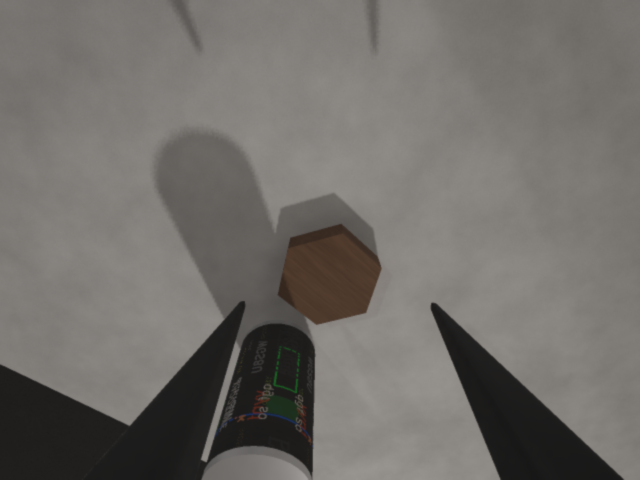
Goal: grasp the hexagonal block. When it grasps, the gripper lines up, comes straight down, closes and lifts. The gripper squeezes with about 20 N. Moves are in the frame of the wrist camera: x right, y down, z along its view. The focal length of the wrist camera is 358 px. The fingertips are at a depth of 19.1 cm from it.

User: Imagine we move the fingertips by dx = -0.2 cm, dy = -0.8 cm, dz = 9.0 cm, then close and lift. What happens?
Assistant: It's held firmly, and lifts cleanly.

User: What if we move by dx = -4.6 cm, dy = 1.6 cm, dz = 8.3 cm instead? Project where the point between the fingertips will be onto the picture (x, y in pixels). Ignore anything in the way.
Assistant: (271, 305)

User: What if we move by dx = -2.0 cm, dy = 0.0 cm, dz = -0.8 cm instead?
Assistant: (300, 307)

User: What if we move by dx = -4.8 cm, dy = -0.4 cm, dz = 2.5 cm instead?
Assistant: (255, 291)

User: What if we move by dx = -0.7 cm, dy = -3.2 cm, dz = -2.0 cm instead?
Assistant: (324, 245)
